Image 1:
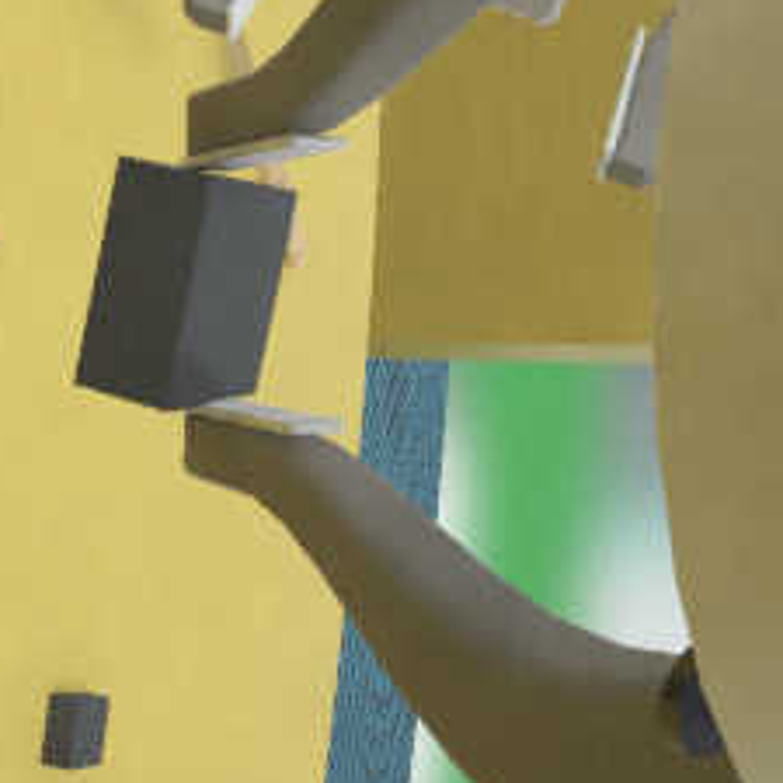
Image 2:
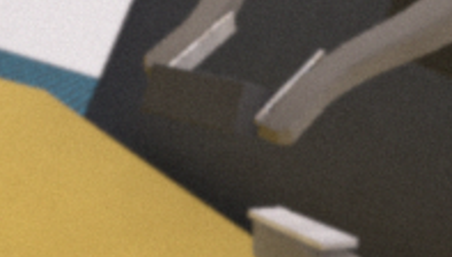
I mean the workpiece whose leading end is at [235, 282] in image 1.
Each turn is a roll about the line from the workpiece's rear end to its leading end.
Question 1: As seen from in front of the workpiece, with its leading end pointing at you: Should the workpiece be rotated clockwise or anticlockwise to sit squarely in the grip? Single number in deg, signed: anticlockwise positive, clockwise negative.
-12.5

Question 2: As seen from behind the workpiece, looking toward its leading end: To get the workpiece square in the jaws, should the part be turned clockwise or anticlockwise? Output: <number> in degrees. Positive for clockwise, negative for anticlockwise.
-12.5

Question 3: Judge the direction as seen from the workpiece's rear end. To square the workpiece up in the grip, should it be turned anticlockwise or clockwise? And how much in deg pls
anticlockwise, 12.5°

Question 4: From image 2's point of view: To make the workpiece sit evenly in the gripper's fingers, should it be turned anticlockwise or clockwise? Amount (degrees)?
clockwise, 12.5°
